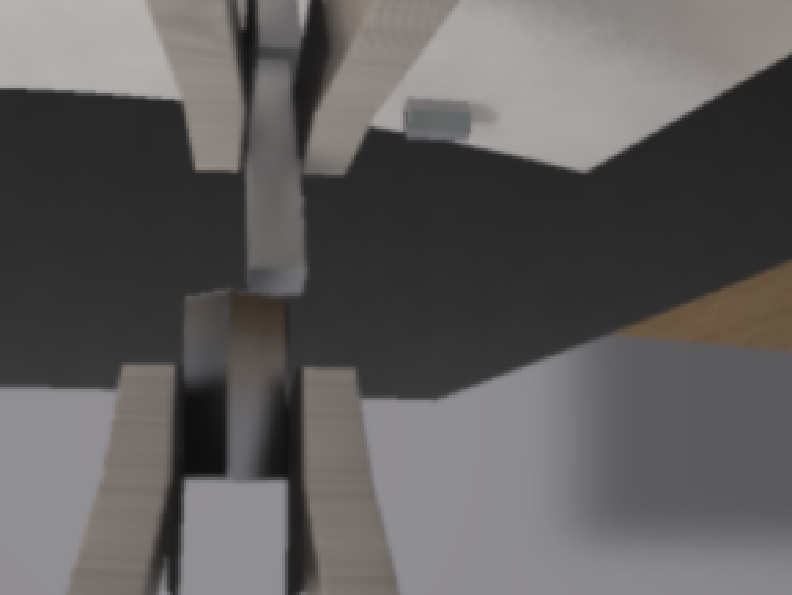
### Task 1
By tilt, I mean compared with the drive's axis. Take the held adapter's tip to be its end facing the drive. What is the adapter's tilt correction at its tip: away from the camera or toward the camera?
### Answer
The tip needs 14° away from the camera.

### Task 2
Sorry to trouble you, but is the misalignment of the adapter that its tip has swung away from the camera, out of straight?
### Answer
No

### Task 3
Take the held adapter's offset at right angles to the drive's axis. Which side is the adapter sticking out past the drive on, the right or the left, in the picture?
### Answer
left
